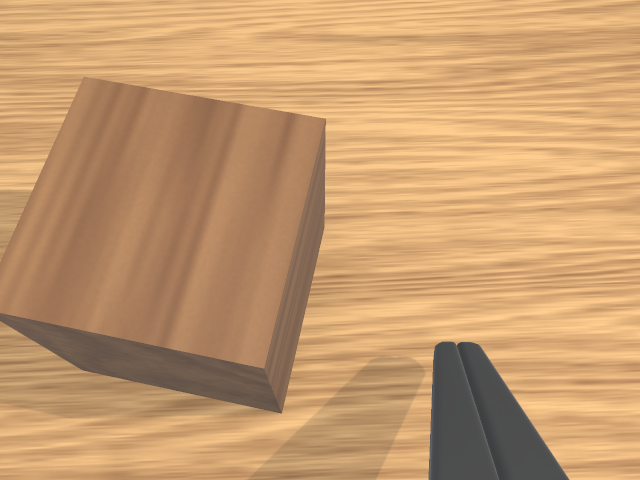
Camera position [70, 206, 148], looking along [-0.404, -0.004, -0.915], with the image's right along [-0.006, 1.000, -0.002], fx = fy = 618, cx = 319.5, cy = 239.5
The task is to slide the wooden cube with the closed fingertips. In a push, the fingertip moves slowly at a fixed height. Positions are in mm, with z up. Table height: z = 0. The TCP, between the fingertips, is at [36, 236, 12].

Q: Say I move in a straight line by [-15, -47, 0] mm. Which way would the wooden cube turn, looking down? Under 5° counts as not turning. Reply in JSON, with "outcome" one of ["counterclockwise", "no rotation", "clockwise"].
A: {"outcome": "no rotation"}

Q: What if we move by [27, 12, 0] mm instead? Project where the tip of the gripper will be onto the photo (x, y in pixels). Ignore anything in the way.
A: [525, 479]
